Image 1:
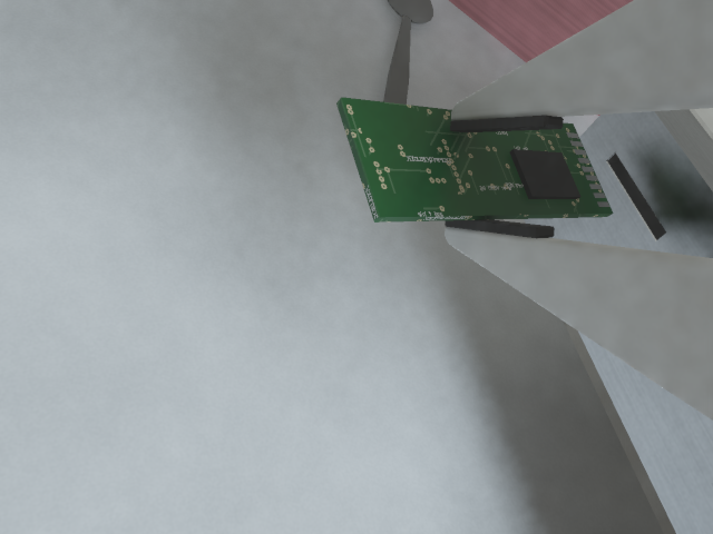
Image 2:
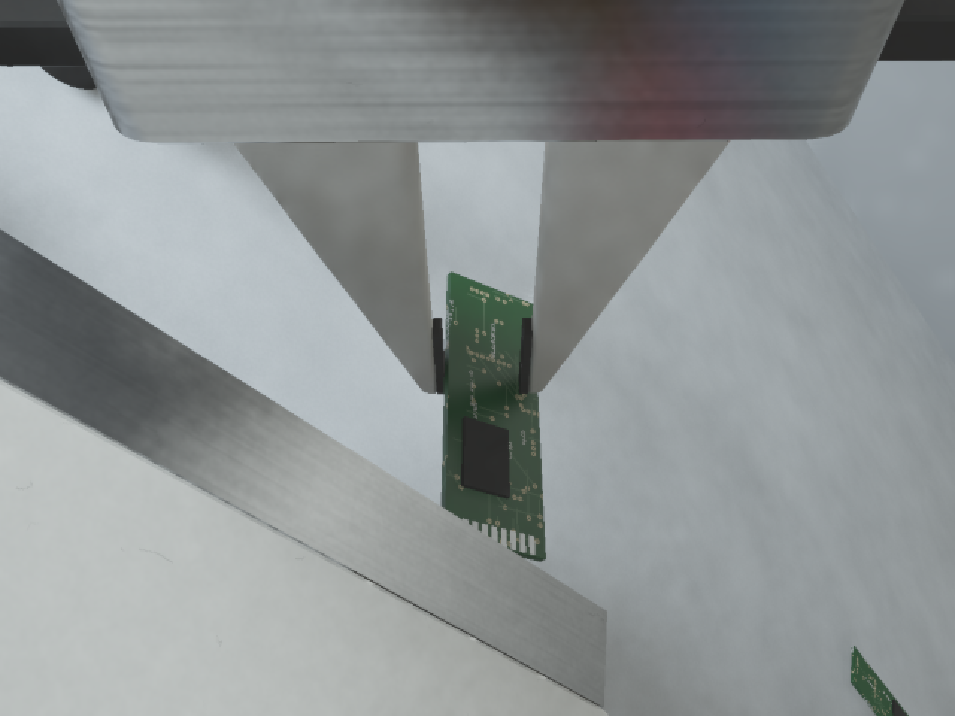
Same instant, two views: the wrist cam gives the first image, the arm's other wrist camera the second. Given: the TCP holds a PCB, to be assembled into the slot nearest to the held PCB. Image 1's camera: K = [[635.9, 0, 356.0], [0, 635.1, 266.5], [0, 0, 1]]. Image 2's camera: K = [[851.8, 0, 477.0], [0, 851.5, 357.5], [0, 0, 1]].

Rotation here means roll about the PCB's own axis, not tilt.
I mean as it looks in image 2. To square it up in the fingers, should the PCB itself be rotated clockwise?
no
